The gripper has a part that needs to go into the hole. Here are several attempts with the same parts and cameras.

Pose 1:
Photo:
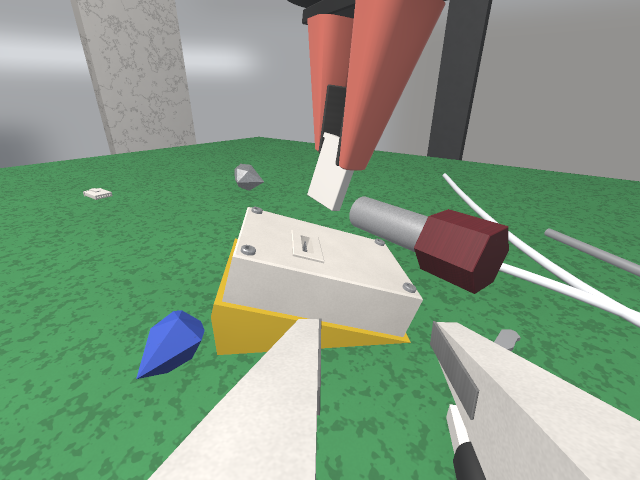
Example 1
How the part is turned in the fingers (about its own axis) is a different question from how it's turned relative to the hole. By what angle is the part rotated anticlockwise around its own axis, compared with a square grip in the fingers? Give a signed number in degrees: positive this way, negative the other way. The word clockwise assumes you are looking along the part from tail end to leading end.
20

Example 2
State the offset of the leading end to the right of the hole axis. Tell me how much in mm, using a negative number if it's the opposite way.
0.9

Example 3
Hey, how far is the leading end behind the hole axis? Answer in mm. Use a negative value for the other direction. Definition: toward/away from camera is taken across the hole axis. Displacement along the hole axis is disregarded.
-5.2

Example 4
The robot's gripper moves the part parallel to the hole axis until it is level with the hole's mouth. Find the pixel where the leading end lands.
(307, 248)

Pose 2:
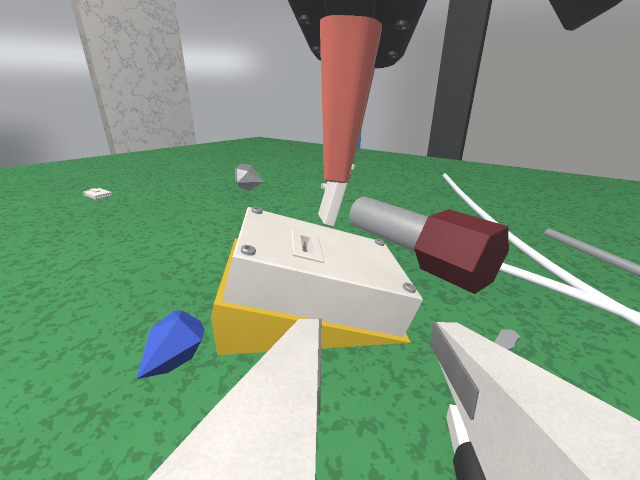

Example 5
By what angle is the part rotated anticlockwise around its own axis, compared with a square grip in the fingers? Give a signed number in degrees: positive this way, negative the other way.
17

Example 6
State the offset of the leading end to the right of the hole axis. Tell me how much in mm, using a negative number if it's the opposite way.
4.7

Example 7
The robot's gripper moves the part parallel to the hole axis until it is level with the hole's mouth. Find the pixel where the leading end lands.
(316, 246)

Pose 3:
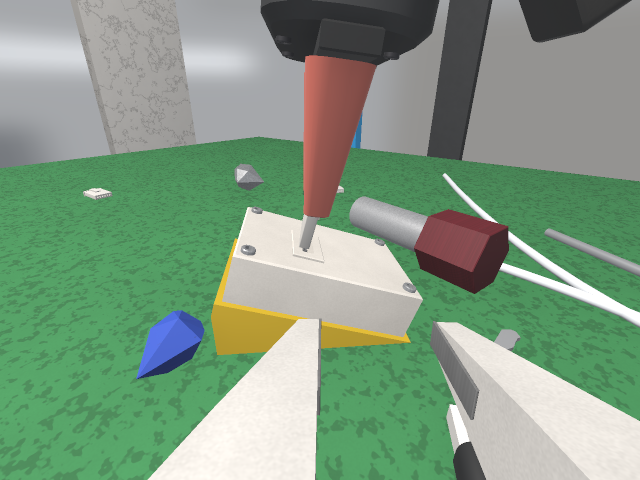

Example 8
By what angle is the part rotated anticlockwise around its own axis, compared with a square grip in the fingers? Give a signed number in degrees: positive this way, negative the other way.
-1

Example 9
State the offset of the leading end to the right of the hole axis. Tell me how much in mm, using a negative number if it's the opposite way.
-2.1

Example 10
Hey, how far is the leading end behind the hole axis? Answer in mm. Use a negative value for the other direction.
-1.4

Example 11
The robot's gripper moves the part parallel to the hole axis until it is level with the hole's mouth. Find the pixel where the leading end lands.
(302, 243)

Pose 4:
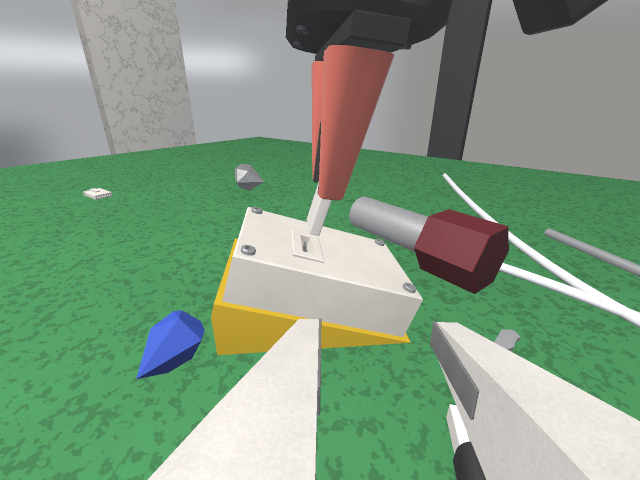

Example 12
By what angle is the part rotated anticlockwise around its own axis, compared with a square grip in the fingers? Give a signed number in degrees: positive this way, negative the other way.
0

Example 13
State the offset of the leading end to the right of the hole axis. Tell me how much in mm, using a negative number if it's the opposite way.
0.0

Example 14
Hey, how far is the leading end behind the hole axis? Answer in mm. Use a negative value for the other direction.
0.0

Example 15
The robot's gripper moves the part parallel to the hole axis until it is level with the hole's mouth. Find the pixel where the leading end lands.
(307, 244)

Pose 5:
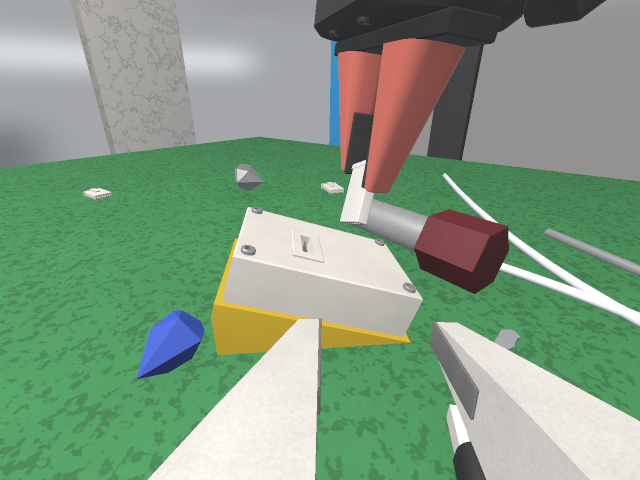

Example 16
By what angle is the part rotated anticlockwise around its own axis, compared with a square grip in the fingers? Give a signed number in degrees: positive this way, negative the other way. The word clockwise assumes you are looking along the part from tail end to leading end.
-1

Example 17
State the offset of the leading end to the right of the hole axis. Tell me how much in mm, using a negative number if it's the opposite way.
16.8

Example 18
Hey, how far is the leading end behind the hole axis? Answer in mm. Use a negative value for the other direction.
-3.8

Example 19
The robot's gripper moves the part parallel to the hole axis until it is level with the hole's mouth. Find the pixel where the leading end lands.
(338, 258)

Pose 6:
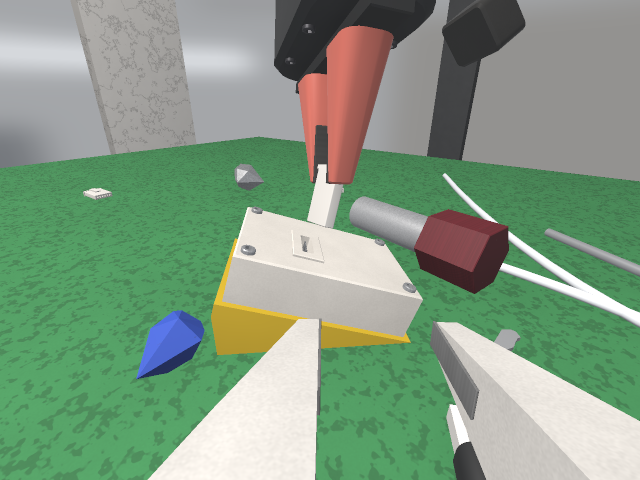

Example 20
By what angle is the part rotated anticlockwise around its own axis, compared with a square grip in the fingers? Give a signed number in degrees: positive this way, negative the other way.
12

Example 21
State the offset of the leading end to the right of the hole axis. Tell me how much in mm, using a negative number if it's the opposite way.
2.7

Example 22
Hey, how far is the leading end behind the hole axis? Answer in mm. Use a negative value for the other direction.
1.2

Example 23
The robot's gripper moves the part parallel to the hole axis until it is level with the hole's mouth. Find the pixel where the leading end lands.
(312, 244)

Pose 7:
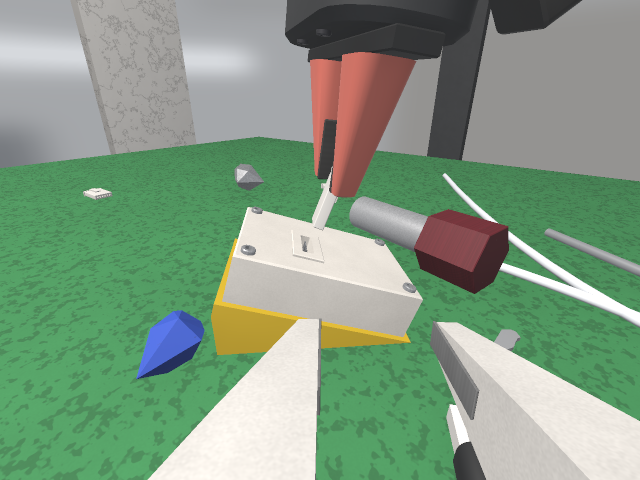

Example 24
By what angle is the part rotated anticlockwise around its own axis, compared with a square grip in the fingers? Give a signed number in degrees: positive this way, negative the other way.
-15

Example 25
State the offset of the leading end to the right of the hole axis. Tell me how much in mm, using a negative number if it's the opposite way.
1.6

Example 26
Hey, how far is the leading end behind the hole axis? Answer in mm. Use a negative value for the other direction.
2.1

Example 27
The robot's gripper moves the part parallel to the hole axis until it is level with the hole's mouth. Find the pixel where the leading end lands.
(310, 243)

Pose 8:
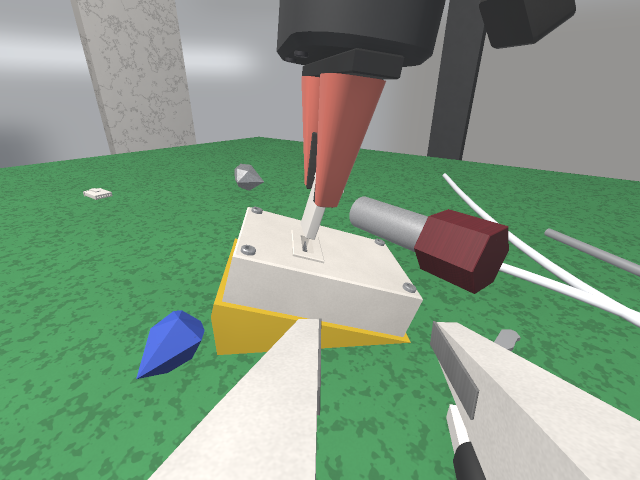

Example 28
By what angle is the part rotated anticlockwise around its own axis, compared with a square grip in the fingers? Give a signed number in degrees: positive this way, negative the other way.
0

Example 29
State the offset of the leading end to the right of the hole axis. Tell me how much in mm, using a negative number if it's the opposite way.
-1.9

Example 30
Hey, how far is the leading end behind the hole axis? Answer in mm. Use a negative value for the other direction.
8.7

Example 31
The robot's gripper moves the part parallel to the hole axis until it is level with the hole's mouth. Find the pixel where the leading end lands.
(305, 236)
